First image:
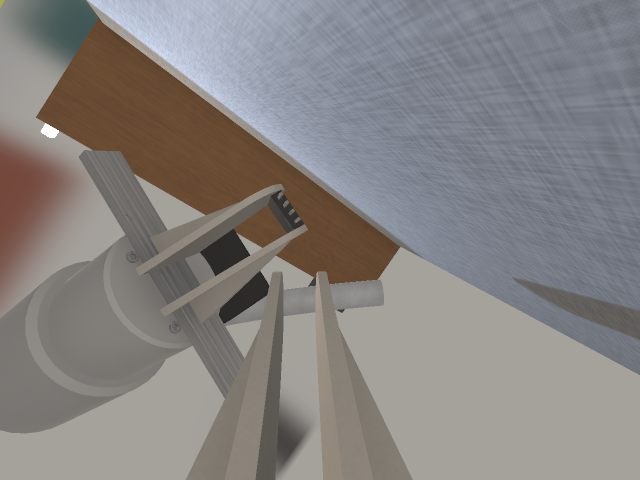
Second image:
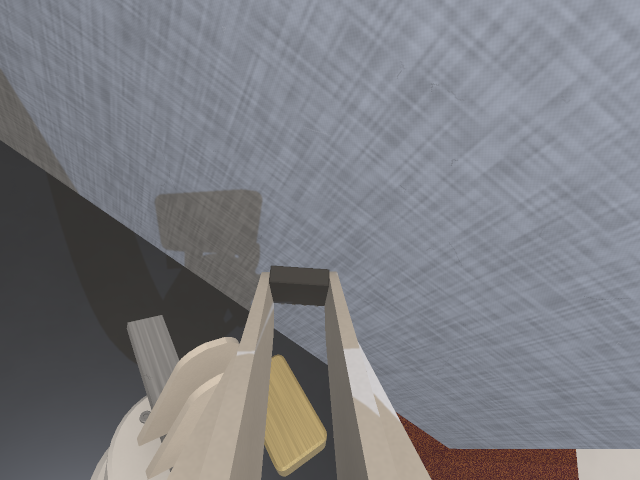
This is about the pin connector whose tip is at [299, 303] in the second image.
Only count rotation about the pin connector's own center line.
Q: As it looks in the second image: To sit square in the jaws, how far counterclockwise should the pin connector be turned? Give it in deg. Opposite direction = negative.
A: 4.4
